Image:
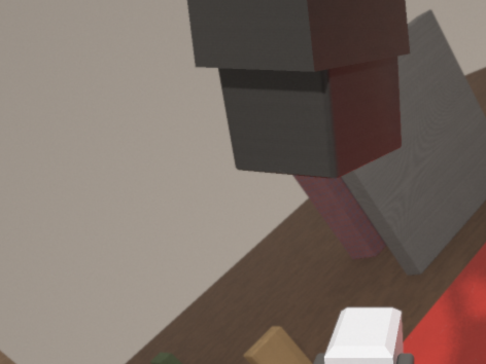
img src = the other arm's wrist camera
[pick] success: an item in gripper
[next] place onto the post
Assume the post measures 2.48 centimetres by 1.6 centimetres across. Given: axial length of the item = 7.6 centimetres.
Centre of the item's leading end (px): (324, 157)
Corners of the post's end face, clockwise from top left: (346, 307), (392, 307), (384, 346), (333, 346)
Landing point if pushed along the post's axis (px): (342, 326)
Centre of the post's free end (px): (364, 325)
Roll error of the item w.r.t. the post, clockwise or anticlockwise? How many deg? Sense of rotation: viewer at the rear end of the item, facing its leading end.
Clockwise, 19°
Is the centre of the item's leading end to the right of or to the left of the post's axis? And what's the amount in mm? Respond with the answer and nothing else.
Left, 5.5 mm
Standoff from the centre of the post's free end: 40.6 mm
